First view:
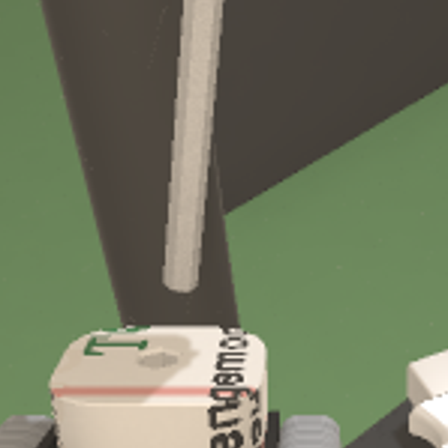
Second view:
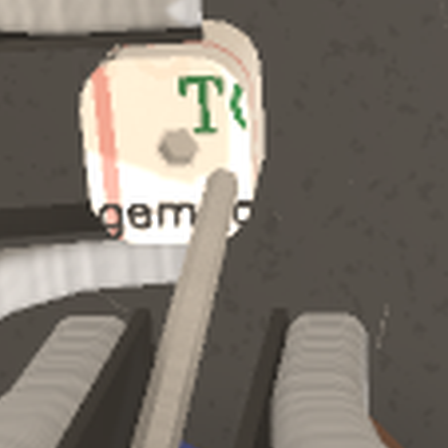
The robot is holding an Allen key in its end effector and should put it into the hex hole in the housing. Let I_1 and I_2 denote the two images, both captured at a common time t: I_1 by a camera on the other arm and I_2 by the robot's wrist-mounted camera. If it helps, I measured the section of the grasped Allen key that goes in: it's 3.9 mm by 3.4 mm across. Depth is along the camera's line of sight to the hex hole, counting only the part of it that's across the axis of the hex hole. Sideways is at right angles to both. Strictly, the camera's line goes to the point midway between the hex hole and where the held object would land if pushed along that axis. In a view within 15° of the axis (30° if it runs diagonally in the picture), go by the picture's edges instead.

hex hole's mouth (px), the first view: (158,357)
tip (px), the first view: (180,286)
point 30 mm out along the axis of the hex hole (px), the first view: (134,84)
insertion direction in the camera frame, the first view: [0.00, 0.87, 0.49]
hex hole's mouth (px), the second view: (177,149)
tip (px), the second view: (223,181)
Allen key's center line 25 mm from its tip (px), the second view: (195,289)
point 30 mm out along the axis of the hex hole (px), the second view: (139,233)
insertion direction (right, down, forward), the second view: [-0.04, -0.40, 0.92]
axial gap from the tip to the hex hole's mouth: 6 mm
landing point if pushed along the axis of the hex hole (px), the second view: (228,165)
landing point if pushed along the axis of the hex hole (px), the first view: (183,336)
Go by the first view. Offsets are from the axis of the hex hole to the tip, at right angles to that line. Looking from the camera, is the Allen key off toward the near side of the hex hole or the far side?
Far side
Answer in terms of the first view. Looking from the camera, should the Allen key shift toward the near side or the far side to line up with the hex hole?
Near side
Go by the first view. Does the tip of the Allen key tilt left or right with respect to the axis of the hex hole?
left
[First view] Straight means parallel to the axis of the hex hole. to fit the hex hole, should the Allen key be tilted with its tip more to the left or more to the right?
right
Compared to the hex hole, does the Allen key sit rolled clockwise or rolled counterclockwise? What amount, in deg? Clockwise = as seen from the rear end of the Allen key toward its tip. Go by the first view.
Can't tell exactly from this view: somewhere between 39.0 deg clockwise and 10.0 deg clockwise. I'd look again from closer, or from another side.
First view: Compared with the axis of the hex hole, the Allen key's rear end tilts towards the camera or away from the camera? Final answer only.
towards
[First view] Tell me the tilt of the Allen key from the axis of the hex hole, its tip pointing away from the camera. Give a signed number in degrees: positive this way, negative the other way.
3.1
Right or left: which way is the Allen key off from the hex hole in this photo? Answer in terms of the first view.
It's off to the right.
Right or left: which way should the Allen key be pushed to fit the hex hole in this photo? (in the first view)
It should be pushed to the left.
